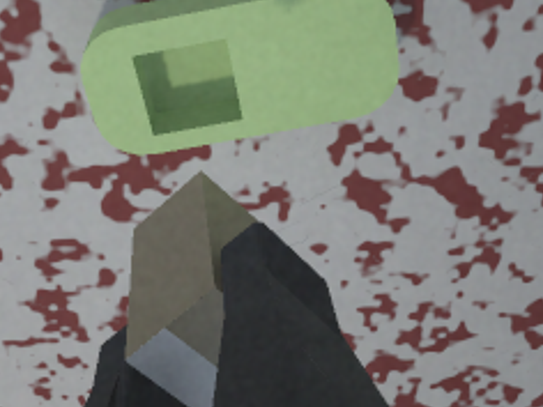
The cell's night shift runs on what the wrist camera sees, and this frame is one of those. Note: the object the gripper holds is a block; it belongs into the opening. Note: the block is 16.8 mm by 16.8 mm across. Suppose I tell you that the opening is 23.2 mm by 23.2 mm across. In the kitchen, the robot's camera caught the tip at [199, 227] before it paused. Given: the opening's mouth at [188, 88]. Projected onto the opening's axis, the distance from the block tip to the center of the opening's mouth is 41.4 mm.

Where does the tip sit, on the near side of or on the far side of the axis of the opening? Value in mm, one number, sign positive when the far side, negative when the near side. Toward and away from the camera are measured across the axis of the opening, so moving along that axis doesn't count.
+4.0
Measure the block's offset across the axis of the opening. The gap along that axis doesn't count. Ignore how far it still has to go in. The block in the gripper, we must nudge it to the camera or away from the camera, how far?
To the camera, 4.0 mm.
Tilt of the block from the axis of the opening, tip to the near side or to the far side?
far side
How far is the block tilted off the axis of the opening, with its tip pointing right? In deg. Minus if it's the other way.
-3
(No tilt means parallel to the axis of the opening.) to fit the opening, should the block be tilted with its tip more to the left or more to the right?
right
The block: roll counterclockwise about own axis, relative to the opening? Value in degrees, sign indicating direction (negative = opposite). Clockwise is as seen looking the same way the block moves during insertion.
+32
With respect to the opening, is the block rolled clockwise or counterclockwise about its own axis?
counterclockwise
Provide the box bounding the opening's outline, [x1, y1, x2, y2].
[131, 38, 242, 135]
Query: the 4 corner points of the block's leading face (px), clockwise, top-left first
[133, 229], [200, 170], [264, 226], [198, 281]
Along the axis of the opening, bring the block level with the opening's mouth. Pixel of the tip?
[195, 102]
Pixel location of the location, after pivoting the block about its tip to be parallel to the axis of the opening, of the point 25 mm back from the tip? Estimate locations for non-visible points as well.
[203, 362]
